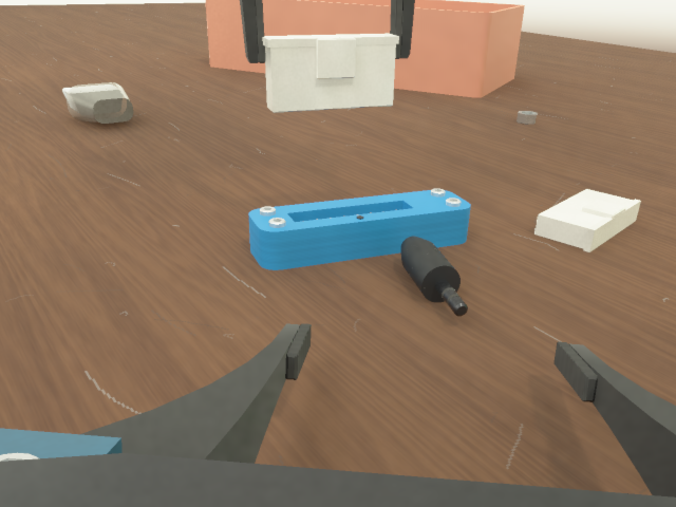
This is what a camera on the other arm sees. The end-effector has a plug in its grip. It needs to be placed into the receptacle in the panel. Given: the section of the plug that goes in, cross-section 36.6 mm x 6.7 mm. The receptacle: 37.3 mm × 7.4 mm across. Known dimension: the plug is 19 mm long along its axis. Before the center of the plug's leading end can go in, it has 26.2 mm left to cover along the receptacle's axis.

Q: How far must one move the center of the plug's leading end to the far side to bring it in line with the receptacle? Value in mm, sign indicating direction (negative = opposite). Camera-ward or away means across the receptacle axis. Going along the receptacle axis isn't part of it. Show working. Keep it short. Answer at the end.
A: Bottom at [331, 107], receptacle at [351, 210]
Gap along the axis ≈ 26.2 mm
Pushed straight in, it lands at [329, 193]
Its miss has a component of 16.6 px to the far side
Scale that way ≈ 1.11 px/mm
Offset = 16.6 / 1.11 = 15.0 mm
Answer: -15.0
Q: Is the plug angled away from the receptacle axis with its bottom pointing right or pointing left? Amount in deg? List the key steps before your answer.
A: Bottom at [331, 107]
10 mm back along its center line: [331, 70]
If it were straight, that would be at [331, 70]
The difference has a component of 0.3 px left
At about 3.51 px/mm, that's 0.3 / 3.51 = 0.1 mm
Its back end leans asin(0.1 / 10) = 1° that way, so its bottom points right
Answer: 1 deg right
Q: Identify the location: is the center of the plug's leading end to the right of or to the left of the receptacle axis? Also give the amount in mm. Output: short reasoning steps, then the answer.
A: Bottom at [331, 107], receptacle at [351, 210]
Gap along the axis ≈ 26.2 mm
Pushed straight in, it lands at [329, 193]
Its miss has a component of 22.1 px left
Scale that way ≈ 3.3 px/mm
Offset = 22.1 / 3.3 = 6.7 mm
Answer: 6.7 mm left
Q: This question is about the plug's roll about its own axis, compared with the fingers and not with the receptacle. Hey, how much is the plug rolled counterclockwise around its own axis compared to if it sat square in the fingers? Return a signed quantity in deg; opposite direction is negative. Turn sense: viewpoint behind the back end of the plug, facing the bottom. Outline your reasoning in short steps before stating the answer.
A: Across its bottom, its midline runs from [270, 110] to [388, 103]
Square in the fingers, that would run from [269, 109] to [390, 104]
So it's rolled about 4° counterclockwise
Answer: 4
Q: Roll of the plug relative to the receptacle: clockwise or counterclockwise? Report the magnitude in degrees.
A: 2 deg clockwise
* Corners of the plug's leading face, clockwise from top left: [267, 108], [384, 101], [392, 106], [273, 113]
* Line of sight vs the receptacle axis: 70 deg
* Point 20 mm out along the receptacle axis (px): [353, 142]
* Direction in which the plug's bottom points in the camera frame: [-0.02, 0.87, 0.50]
